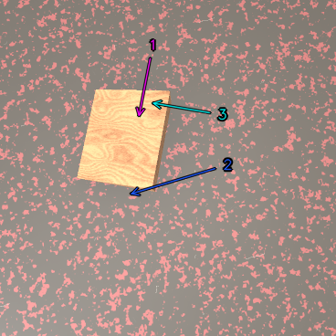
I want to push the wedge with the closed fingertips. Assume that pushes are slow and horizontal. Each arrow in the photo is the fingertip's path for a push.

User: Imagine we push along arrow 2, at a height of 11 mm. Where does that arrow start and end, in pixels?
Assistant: From [215, 168] to [131, 193]

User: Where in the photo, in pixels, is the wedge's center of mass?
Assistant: [133, 139]

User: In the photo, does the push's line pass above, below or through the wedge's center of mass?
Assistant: Below it

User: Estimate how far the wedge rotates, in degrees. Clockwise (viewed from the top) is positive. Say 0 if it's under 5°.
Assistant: 28
